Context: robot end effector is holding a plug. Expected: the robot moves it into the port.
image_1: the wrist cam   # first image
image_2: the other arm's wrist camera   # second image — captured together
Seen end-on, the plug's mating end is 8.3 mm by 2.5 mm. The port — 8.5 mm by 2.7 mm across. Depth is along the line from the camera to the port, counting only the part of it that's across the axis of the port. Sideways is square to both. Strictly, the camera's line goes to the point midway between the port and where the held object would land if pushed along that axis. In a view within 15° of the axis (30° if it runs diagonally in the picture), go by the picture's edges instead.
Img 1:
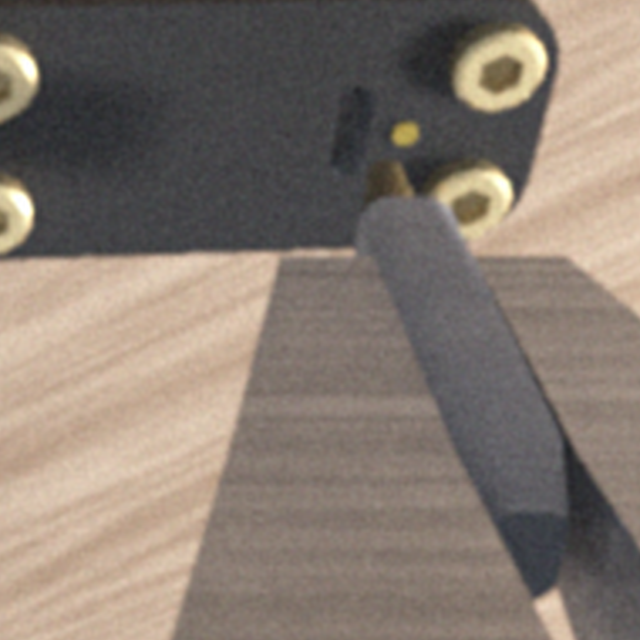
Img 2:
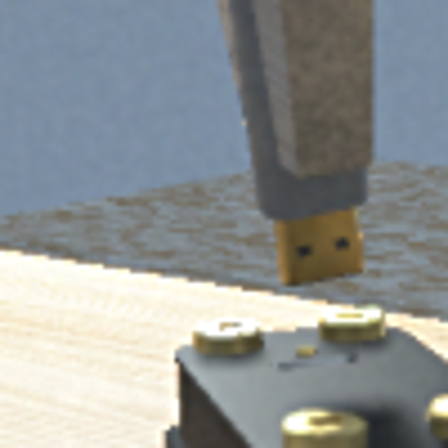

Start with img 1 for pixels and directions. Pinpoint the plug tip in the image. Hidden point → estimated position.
[378, 205]
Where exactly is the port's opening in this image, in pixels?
[352, 133]
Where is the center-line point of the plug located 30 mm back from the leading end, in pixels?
[484, 461]
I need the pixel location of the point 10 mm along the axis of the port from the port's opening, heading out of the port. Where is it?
[387, 207]
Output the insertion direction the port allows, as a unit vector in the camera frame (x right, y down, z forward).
[-0.07, -0.59, 0.81]
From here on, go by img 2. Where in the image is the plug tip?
[323, 277]
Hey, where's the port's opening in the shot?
[315, 362]
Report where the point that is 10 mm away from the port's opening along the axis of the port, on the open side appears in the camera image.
[310, 259]
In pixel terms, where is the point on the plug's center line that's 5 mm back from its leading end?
[317, 227]
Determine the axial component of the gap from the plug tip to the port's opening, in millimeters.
8.1 mm
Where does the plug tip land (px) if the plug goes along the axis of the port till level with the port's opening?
[327, 361]
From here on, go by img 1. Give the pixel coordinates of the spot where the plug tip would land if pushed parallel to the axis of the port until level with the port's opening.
[351, 145]
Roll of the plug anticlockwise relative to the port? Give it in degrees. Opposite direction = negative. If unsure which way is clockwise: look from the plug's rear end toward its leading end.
1
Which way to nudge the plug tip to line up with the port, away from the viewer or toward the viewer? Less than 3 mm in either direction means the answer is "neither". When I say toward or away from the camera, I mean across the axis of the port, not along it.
neither
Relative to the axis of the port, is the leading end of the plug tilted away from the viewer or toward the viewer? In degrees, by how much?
Away, 7°
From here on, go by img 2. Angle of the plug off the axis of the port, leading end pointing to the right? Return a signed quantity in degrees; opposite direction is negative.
5
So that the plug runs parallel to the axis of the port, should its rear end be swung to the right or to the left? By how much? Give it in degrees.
Right, 5°
